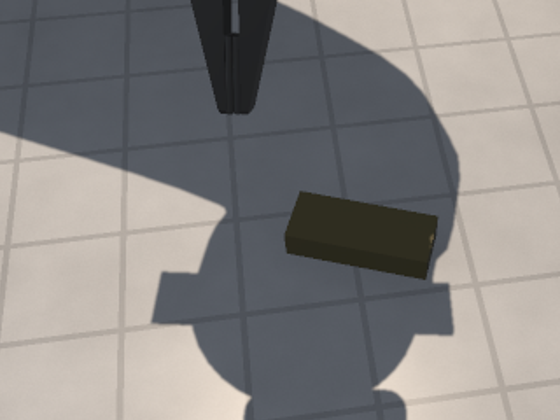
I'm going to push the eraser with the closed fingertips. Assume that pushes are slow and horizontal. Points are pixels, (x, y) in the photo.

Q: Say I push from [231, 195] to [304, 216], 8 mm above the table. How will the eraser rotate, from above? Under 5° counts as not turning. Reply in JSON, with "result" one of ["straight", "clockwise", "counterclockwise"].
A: {"result": "straight"}
